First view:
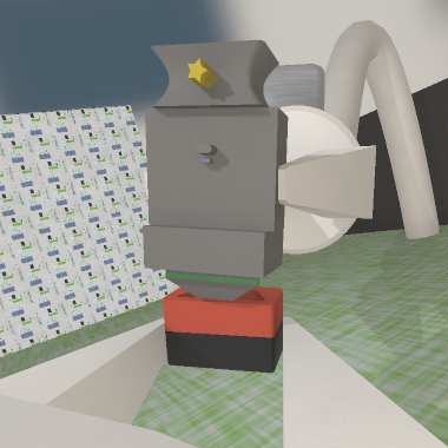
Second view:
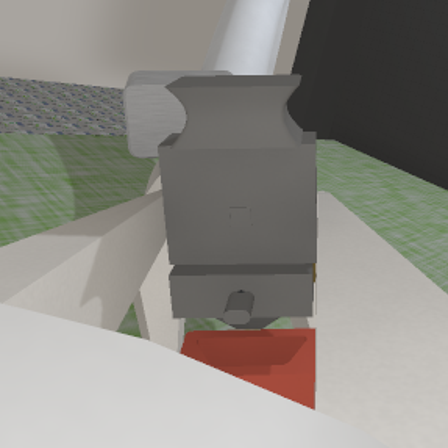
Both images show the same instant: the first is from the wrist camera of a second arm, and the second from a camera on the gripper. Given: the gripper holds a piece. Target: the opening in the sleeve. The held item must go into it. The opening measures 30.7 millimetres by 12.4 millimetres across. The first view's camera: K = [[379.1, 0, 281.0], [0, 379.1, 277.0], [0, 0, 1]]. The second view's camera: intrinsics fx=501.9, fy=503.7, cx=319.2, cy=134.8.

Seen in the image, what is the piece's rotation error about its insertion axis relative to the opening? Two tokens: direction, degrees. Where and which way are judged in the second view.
clockwise 4
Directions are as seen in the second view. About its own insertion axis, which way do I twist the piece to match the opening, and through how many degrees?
Counterclockwise, through 4 degrees.
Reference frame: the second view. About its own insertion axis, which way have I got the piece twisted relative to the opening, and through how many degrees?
Clockwise, through 4 degrees.
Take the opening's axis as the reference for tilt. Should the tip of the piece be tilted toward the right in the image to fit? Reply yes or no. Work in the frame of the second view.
no
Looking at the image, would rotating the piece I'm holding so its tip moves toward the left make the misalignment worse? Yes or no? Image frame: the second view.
No
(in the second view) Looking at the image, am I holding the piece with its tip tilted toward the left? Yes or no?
No
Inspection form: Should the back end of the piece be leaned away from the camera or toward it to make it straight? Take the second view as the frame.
The back end should be leaned 3° away from the camera.
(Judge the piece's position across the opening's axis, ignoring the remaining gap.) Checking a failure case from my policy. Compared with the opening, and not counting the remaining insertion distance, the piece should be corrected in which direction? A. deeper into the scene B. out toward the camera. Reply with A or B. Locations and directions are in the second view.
B
